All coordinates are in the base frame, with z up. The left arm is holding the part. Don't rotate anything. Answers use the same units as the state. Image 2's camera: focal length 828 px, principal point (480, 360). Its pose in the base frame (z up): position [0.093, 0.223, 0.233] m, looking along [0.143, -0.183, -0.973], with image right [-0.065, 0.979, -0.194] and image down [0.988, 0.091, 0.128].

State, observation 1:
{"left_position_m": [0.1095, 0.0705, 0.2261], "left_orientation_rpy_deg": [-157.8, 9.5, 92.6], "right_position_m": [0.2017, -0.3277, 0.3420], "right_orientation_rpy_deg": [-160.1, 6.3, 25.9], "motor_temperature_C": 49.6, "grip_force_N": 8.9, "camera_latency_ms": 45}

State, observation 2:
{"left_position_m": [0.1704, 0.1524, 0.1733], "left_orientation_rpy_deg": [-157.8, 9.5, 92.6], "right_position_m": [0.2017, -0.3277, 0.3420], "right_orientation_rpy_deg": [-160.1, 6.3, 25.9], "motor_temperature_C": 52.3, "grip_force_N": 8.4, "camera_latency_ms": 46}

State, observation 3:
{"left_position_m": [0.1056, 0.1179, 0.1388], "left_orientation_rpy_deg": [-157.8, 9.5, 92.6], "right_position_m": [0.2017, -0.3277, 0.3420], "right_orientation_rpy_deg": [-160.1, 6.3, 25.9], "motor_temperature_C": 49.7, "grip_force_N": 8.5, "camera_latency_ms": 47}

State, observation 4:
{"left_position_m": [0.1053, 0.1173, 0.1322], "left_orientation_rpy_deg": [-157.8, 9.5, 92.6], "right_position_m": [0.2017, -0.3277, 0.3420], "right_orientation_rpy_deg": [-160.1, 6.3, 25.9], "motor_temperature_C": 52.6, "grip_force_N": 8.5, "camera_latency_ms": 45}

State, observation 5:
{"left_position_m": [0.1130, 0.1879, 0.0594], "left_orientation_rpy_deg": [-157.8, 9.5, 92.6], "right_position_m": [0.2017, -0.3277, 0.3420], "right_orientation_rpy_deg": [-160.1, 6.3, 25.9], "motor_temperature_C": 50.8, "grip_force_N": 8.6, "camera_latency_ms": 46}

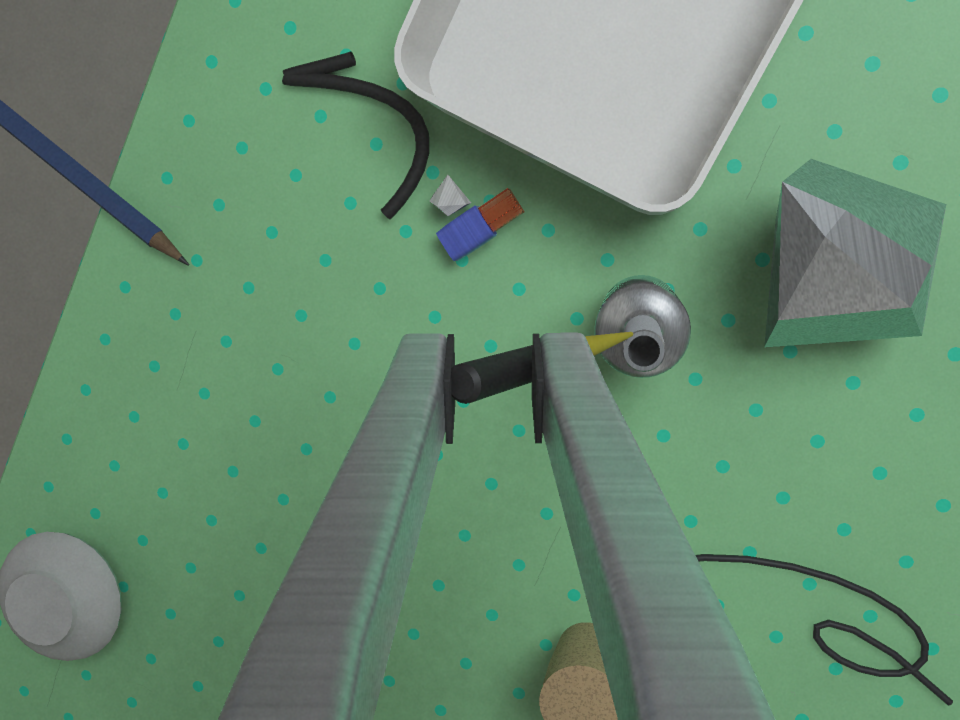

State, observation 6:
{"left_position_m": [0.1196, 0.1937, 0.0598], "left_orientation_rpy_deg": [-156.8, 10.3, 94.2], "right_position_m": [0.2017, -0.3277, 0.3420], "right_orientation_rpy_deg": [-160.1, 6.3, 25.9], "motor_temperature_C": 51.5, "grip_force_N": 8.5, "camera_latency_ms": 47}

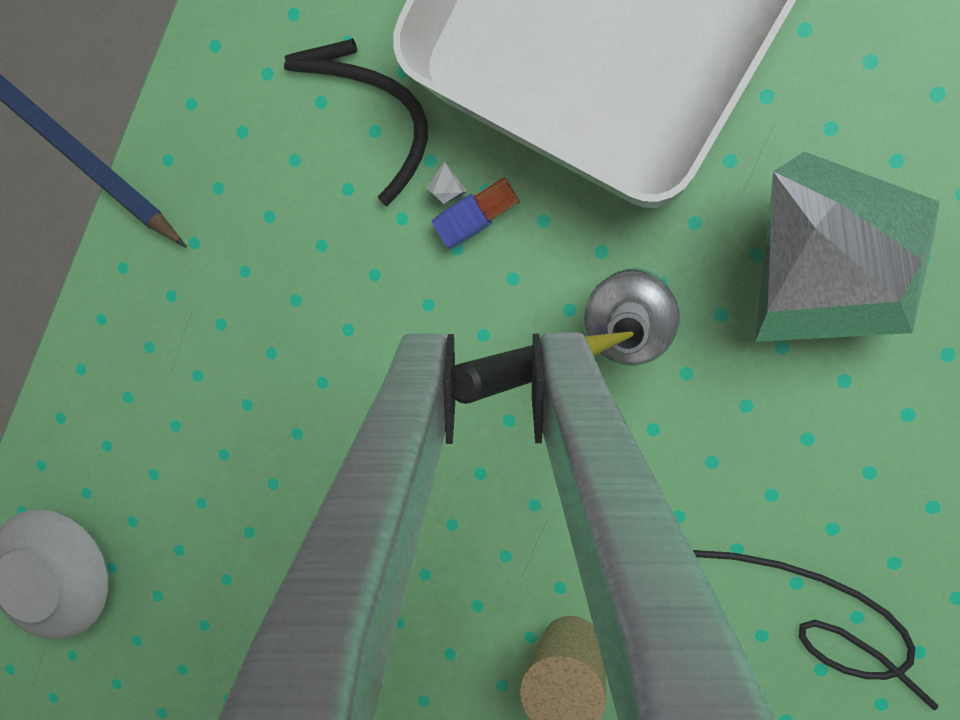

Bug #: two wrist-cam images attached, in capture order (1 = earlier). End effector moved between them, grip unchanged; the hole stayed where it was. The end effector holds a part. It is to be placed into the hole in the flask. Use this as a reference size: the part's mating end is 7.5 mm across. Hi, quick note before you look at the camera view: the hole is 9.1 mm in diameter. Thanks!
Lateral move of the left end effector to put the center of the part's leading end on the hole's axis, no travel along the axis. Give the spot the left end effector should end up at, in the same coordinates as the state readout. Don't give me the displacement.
[0.1197, 0.1929, 0.0598]
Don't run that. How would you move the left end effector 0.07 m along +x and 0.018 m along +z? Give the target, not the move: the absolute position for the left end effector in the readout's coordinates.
[0.1896, 0.1937, 0.0778]
